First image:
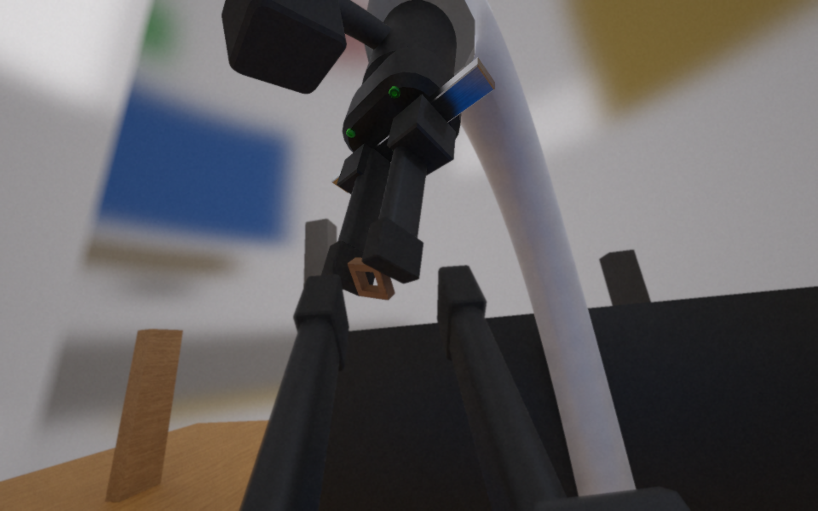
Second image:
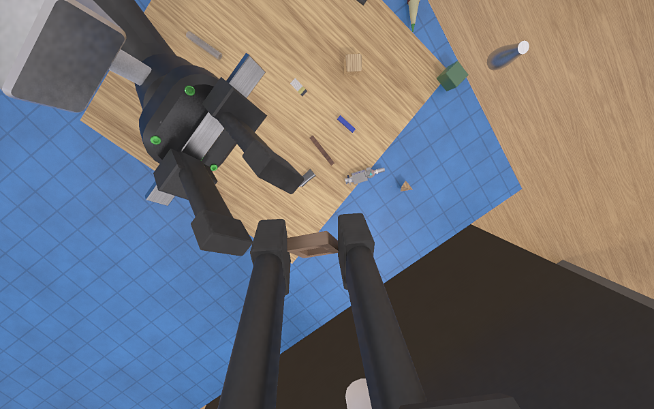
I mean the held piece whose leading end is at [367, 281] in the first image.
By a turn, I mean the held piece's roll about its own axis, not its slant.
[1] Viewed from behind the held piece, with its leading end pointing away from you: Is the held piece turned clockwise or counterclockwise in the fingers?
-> Counterclockwise
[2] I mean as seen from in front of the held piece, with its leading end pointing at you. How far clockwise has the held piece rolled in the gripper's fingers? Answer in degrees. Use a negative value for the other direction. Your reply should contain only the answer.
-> 19
